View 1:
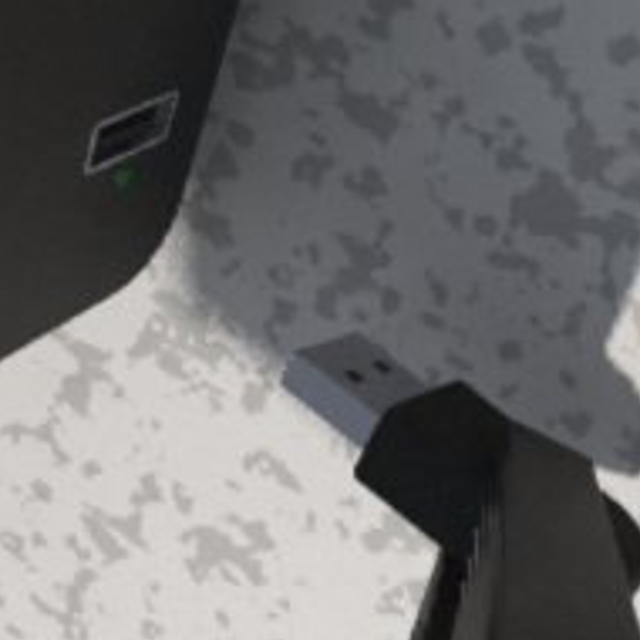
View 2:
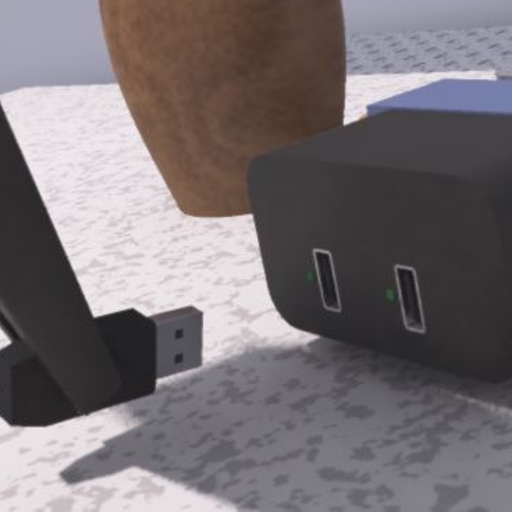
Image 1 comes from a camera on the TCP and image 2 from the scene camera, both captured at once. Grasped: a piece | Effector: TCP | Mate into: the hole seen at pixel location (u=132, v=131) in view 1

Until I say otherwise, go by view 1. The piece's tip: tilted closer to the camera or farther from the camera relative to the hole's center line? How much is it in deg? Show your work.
If it were straight, the piece would be seen about 74° from end-on
It's seen about 68° from end-on
Its tail end leans 74 - 68 = 6° closer to the camera, so its tip points farther from the camera
=> Farther, 6°
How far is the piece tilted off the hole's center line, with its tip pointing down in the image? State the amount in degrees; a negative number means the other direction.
-5
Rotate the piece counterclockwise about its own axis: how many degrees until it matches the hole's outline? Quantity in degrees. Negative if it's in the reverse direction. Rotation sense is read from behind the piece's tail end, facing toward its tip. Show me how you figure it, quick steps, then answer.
Across its tip, its midline runs from x=309, y=373 to x=327, y=339
Matched to the hole, that would run from x=312, y=372 to x=325, y=340
So it's rolled about 10° clockwise
=> 10
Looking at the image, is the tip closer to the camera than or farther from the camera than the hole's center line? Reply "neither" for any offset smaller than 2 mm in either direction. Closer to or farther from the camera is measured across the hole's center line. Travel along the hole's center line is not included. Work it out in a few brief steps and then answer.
View 1: tip at x=318, y=356, hole at x=132, y=131
View 2: tip at x=197, y=335, hole at x=327, y=280
Let g be the gap along the axis, d the offset away from view 1's camera, and s the offset downward in view 1
s ≈ 9.1 mm
In view 1 it looks 26.7 mm out along the axis: 0.91 g + 0.42 d - 0.01 s = 26.7
In view 2 it looks -0.8 mm across the axis (down is positive): 0.52 d - 0.85 s = -0.8
Solving: g = 23.3 mm, d = 13.3 mm
=> Farther
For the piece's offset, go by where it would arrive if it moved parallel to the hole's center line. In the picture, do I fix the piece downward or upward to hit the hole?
Fix it upward in the picture.
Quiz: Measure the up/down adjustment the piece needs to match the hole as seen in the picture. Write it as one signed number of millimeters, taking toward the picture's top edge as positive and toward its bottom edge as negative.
+9.1 mm
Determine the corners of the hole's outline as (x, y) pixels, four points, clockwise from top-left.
x=97, y=127, x=175, y=93, x=164, y=134, x=87, y=170
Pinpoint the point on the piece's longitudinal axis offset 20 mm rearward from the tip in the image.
x=464, y=472
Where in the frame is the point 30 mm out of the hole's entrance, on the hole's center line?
x=392, y=295
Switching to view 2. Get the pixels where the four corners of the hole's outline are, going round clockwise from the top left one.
x=314, y=250, x=329, y=253, x=340, y=310, x=325, y=306
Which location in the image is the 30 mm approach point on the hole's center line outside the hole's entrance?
x=206, y=335
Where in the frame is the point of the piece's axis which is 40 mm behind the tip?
x=7, y=388
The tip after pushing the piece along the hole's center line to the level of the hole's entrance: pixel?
x=287, y=294
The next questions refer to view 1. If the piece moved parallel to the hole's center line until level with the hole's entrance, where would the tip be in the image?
x=133, y=238
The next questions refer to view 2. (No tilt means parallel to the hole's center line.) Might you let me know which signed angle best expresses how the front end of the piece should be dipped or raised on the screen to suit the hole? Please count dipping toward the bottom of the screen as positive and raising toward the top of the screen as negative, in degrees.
-8°
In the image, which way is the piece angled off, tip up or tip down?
Tip down
